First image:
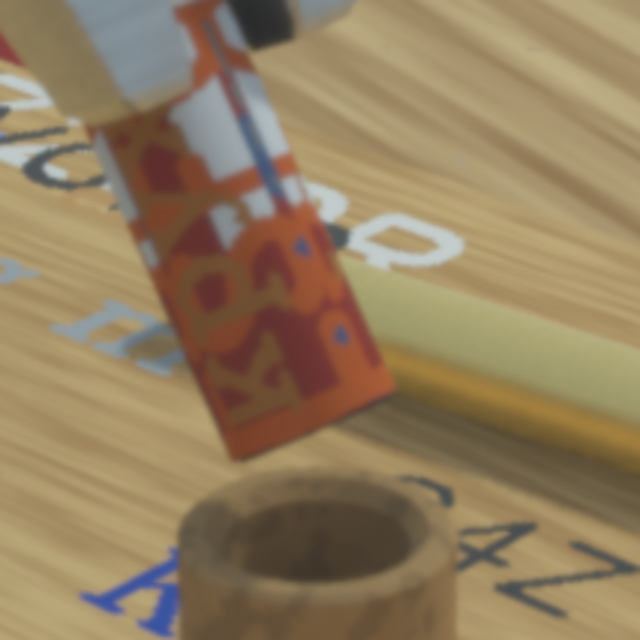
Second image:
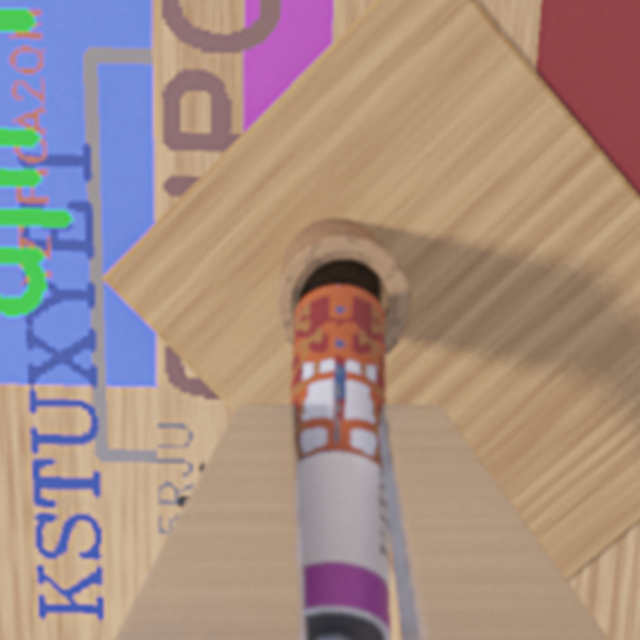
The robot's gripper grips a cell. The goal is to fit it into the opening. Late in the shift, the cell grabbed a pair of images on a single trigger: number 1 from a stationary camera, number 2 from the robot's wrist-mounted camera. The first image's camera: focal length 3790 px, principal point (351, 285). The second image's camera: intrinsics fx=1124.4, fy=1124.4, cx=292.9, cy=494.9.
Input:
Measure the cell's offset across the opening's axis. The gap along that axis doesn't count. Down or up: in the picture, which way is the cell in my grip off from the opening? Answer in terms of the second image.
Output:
down
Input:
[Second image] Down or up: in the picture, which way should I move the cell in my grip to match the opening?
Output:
up
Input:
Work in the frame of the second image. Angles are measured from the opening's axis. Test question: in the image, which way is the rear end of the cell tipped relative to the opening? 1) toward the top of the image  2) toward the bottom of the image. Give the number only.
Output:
2
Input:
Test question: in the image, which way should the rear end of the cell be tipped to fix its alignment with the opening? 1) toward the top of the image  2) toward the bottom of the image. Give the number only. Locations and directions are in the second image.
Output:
1
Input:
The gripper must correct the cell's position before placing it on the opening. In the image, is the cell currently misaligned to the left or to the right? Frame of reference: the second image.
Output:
To the left
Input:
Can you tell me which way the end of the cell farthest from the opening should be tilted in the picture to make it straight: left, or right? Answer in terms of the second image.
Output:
Right
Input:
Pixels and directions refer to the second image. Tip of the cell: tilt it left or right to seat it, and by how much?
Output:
Left by 2.0°
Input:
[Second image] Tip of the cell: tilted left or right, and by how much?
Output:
Right by 2.0°
